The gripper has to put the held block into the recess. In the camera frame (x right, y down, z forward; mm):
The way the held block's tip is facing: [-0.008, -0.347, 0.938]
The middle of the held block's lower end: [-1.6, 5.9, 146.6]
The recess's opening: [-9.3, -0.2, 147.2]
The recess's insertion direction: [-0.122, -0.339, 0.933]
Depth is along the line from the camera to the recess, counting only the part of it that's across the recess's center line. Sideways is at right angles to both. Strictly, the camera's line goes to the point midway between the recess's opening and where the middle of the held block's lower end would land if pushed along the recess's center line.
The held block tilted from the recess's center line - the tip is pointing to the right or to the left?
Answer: right
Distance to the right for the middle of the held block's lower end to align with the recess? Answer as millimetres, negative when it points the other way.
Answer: -6.0
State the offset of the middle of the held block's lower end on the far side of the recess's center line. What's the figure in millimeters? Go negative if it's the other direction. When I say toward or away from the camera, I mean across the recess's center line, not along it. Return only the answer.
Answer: 6.9
